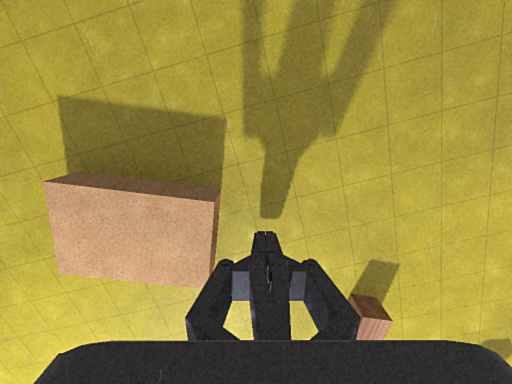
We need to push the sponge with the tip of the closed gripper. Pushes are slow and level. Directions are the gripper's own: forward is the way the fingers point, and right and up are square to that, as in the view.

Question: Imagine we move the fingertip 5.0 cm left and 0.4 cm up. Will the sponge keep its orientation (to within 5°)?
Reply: Yes

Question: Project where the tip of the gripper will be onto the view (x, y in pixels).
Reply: [188, 239]

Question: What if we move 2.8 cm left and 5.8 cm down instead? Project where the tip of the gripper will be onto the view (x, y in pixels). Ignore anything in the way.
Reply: [225, 313]
